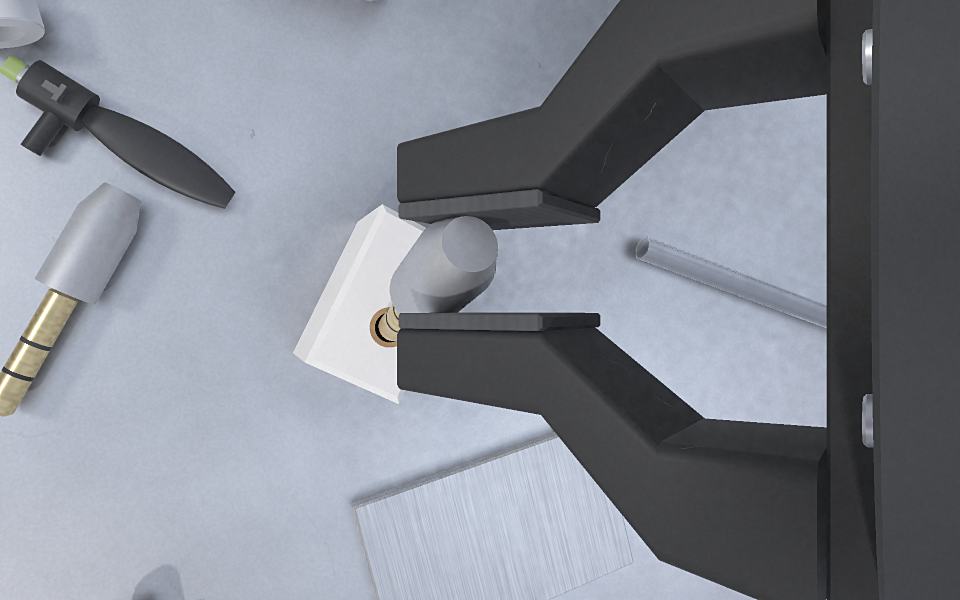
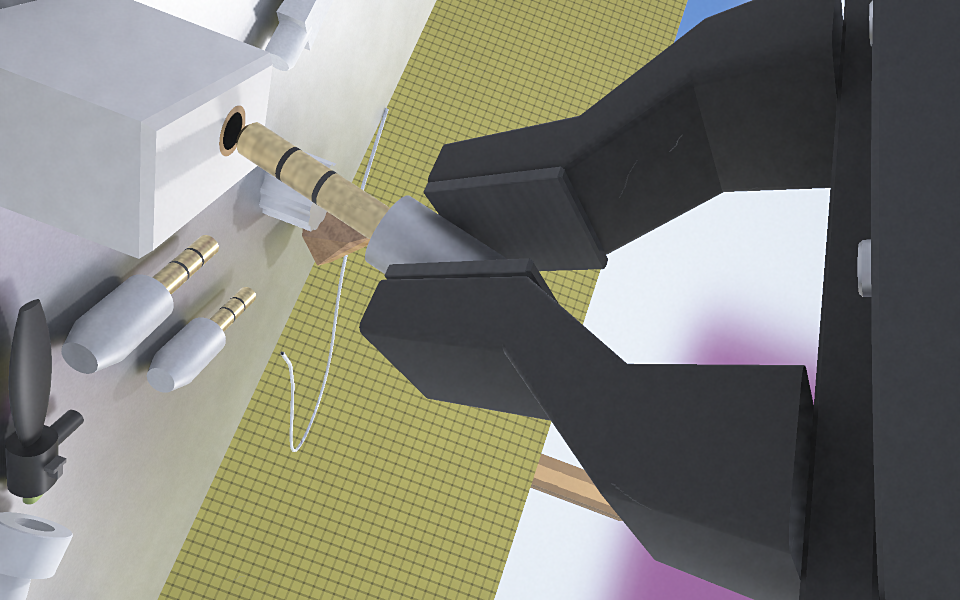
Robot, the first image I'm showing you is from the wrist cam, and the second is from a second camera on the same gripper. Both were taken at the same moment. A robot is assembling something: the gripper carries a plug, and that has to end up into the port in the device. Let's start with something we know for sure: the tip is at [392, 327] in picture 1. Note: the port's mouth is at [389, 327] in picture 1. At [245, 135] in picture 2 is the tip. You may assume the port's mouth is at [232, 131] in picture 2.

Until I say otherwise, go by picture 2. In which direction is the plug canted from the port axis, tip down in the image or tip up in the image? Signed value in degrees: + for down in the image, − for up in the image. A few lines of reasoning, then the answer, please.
Tip at [245, 135]
30 mm back along its center line: [388, 229]
If it were straight, that would be at [409, 198]
The difference has a component of 35.6 px down in the image
At about 5.91 px/mm, that's 35.6 / 5.91 = 6.0 mm
Its rear end leans asin(6.0 / 30) = 12° that way, so its tip points up in the image
Final answer: -12
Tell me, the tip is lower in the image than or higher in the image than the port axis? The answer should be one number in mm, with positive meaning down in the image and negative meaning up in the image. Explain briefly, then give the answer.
Tip at [245, 135], port at [232, 131]
Gap along the axis ≈ 2.4 mm
Pushed straight in, it lands at [232, 130]
Its miss has a component of 0.2 px up in the image
Scale that way ≈ 5.87 px/mm
Offset = 0.2 / 5.87 = 0.0 mm
Final answer: 0.0
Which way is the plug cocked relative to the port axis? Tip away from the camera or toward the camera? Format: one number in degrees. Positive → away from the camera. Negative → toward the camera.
8
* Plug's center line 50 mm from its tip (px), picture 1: [458, 256]
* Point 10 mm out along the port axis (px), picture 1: [399, 328]
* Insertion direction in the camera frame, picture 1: [-0.34, 0.00, 0.94]
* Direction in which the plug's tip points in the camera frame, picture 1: [-0.32, 0.24, 0.91]
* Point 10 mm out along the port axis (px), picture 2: [287, 152]
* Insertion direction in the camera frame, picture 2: [-0.93, -0.36, -0.02]
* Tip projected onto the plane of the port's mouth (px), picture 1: [389, 327]
